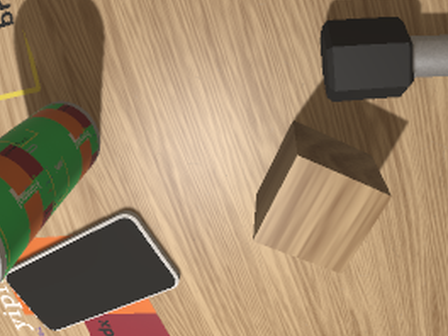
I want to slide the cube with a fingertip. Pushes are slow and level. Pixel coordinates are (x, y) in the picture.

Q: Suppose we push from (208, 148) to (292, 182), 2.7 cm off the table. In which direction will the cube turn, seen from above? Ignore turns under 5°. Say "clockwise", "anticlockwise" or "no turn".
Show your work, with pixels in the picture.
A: In the picture, it goes mostly right.
The center of mass is at (317, 195).
The push's line passes through the center of mass.
Pushing right, through the center of mass, slides it with almost no turn.
Answer: no turn
